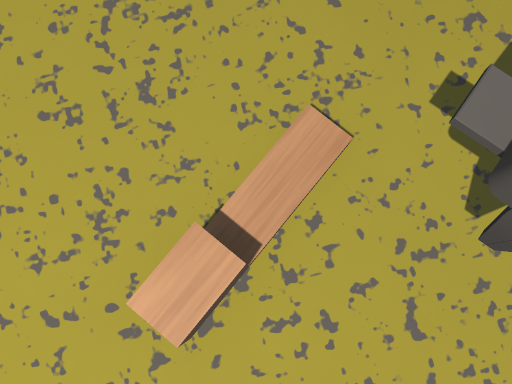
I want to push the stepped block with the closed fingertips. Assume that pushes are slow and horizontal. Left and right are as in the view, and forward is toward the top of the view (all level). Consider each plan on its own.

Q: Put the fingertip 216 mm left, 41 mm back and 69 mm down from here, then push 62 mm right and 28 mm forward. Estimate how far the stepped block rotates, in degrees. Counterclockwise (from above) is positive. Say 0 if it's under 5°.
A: 6

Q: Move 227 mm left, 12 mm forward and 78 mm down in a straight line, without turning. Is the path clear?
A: No.

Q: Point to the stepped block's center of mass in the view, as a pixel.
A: (221, 251)

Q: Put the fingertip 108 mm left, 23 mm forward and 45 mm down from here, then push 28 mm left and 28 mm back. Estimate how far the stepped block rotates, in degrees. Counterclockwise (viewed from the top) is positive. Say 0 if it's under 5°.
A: 0

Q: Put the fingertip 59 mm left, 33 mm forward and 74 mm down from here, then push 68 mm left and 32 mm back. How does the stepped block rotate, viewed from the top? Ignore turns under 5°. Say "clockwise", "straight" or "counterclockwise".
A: counterclockwise

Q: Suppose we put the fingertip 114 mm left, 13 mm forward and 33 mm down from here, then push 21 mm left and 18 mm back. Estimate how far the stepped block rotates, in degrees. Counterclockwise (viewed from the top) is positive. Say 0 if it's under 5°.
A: 0

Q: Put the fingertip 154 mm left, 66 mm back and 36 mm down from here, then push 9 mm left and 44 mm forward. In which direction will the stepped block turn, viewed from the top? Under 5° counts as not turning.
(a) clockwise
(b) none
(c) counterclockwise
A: a

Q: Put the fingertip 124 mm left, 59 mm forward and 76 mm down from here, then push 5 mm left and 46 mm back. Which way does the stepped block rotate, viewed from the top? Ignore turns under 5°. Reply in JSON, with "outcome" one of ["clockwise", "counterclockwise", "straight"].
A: {"outcome": "clockwise"}

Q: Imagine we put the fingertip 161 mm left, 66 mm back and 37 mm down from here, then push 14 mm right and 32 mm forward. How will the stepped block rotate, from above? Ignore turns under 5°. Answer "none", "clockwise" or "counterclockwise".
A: none

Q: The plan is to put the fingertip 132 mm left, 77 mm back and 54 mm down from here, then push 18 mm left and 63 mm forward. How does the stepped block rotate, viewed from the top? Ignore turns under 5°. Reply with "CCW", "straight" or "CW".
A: CW

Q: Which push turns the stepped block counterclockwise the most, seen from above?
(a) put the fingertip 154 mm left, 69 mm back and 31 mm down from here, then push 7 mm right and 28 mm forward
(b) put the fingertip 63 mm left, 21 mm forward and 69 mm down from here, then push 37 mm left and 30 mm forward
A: (b)
